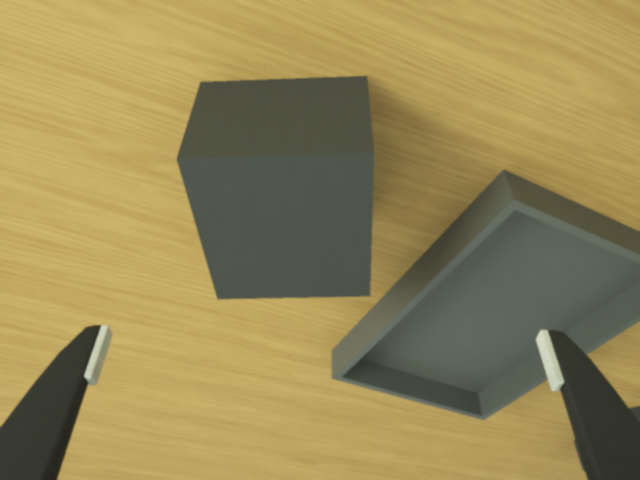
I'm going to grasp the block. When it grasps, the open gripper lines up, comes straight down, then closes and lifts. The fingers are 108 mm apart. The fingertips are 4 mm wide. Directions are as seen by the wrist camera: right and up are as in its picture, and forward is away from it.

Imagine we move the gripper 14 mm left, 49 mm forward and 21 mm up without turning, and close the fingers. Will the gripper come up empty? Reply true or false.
true

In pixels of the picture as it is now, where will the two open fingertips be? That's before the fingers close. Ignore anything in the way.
[124, 245] and [441, 248]

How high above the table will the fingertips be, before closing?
51 mm

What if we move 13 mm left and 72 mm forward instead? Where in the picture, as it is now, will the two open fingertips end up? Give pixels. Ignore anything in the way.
[147, 298] and [429, 302]

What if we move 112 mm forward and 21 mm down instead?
[203, 335] and [441, 338]

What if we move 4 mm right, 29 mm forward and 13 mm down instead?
[160, 356] and [514, 361]

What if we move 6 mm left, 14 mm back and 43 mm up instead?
[61, 153] and [532, 157]
